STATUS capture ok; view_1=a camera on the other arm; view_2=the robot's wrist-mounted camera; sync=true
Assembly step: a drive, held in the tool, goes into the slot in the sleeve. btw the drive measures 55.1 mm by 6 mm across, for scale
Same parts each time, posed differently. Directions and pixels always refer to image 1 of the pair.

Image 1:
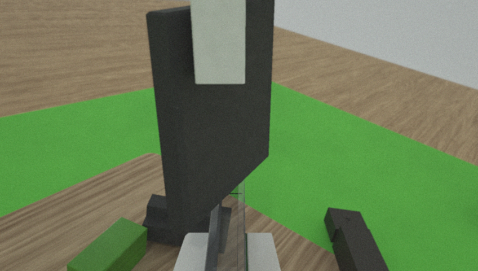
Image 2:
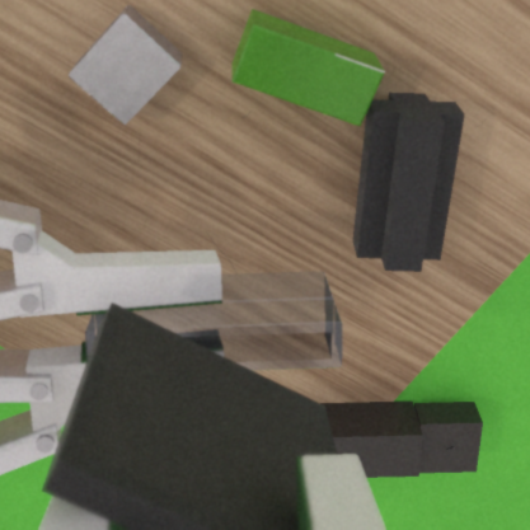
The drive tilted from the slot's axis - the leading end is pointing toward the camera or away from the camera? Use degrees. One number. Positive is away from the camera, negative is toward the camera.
0
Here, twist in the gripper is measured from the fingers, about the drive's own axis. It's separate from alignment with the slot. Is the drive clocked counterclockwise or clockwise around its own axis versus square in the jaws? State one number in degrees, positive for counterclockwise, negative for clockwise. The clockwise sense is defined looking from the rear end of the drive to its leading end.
-30
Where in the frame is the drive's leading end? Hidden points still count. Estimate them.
[226, 188]
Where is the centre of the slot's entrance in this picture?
[228, 207]
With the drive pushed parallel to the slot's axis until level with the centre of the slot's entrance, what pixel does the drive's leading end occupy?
[227, 207]

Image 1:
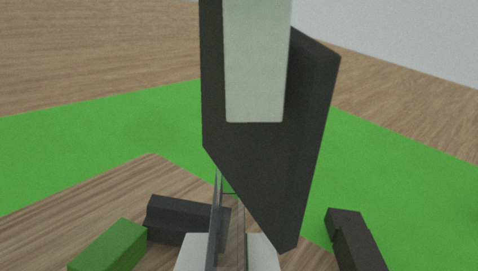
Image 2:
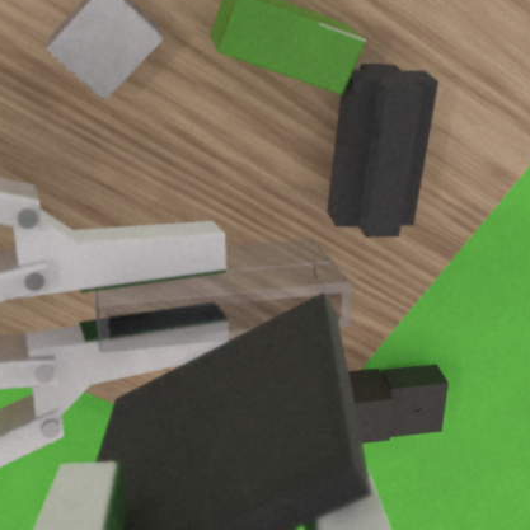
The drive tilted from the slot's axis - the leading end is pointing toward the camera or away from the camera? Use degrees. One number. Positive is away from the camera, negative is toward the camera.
12
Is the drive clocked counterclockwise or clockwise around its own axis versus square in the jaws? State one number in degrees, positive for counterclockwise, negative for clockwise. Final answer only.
29
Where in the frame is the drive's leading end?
[242, 190]
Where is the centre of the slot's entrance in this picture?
[228, 207]
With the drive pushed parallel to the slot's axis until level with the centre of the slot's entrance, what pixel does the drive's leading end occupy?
[242, 212]

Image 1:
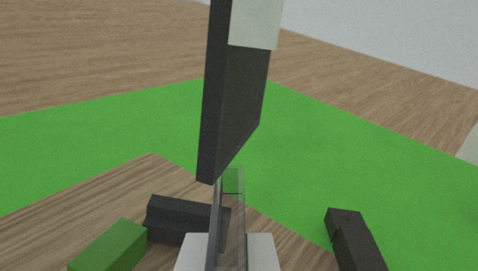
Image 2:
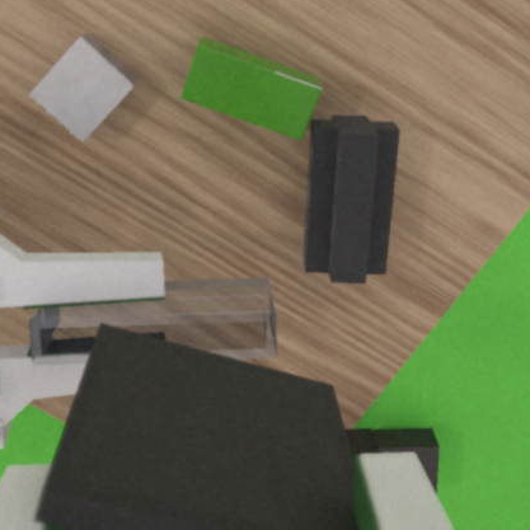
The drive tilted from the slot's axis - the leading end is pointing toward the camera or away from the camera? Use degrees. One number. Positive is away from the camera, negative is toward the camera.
0
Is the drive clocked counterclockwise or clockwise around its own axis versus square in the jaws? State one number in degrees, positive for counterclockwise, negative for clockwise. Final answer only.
-18
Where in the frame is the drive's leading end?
[232, 149]
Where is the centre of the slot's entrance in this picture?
[228, 207]
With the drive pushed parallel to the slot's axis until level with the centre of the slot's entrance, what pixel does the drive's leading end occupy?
[233, 184]

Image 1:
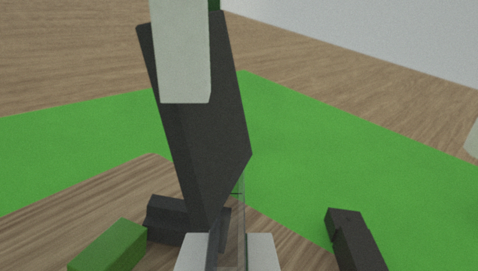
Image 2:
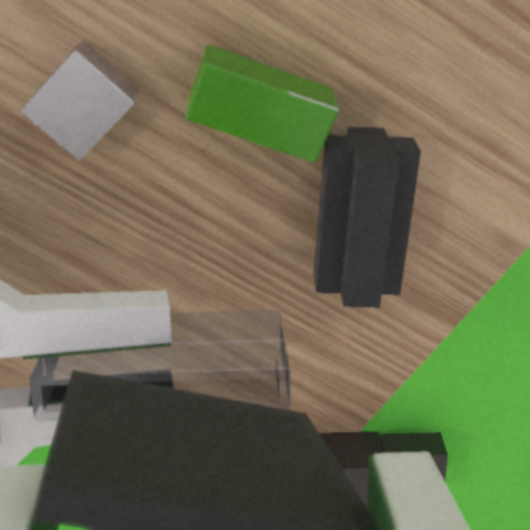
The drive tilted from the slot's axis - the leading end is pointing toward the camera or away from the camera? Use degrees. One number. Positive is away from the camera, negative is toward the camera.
-7
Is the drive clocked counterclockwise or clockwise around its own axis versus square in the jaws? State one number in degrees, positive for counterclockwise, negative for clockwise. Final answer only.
-15
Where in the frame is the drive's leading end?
[228, 186]
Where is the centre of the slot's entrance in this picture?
[228, 207]
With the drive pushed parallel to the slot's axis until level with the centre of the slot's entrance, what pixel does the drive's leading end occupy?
[228, 196]
